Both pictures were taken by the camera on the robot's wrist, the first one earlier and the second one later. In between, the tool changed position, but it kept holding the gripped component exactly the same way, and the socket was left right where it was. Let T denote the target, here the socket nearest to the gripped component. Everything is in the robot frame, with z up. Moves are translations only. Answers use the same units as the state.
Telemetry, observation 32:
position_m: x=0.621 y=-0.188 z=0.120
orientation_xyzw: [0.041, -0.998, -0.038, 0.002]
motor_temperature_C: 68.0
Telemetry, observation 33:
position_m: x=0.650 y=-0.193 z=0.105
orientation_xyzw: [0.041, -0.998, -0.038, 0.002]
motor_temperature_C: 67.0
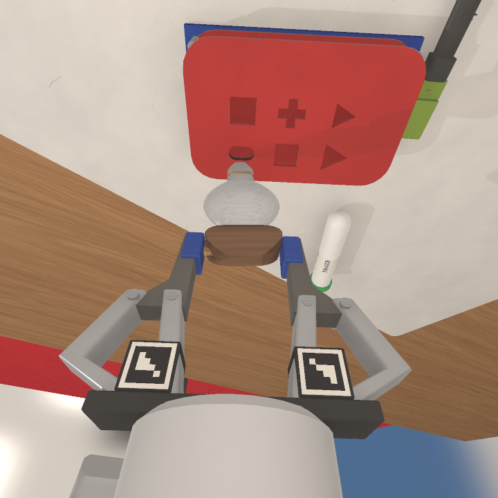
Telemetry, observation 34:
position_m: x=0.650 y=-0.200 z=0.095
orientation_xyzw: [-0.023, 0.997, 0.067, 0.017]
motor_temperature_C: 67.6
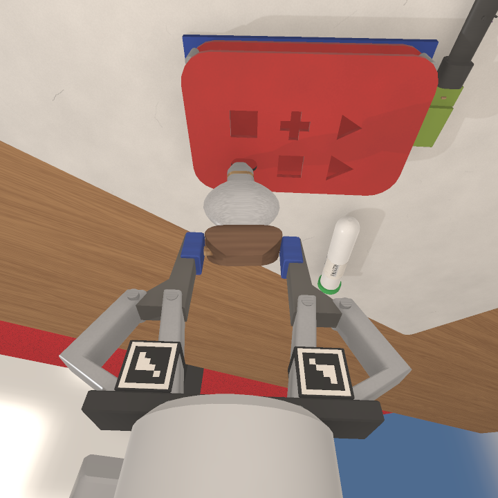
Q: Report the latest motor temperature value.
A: 67.6 C
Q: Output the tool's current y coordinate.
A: -0.200
